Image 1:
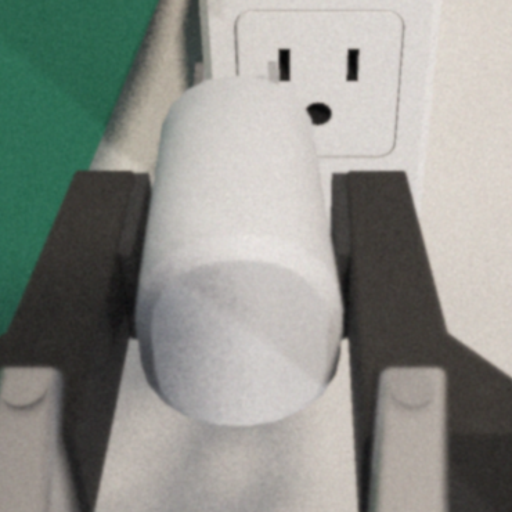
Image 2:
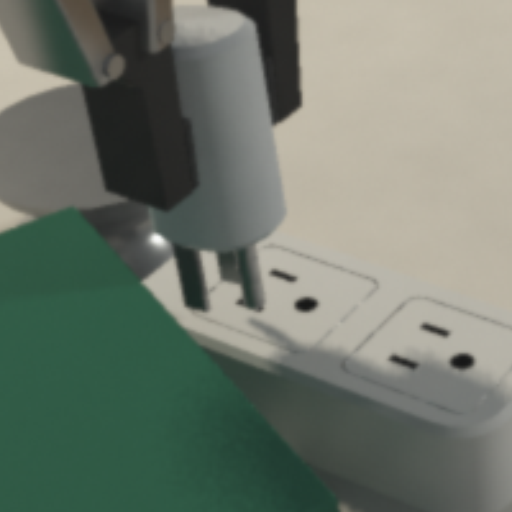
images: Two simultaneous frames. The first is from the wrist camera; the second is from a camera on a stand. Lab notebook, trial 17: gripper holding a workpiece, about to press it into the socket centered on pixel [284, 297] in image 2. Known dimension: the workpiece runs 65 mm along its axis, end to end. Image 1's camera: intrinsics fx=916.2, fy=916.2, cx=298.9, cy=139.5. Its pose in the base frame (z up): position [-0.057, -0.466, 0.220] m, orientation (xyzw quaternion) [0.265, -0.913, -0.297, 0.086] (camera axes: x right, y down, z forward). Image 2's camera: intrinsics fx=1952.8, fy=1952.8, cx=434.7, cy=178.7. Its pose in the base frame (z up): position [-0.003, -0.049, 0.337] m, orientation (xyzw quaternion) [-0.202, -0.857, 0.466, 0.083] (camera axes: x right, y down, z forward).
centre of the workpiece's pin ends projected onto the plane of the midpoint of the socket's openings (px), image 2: (238, 329)
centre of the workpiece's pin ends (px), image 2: (234, 300)
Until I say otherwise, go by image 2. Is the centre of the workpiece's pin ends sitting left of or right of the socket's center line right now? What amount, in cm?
1.1 cm left
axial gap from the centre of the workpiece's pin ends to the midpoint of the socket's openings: 0.8 cm
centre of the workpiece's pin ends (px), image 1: (237, 103)
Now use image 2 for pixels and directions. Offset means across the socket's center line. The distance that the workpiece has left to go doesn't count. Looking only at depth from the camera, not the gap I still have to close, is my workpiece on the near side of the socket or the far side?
It's on the near side.
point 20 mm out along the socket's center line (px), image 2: (276, 224)
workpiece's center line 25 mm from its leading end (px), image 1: (238, 174)
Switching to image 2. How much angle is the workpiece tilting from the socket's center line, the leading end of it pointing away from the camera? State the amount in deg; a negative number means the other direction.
-7.4
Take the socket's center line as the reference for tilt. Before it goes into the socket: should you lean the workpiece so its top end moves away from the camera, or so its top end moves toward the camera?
toward
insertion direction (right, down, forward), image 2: [0.05, 0.83, 0.55]
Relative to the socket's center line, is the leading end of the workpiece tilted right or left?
right
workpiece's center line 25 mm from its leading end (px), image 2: (215, 199)
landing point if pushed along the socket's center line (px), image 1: (240, 79)
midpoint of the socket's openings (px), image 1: (318, 88)
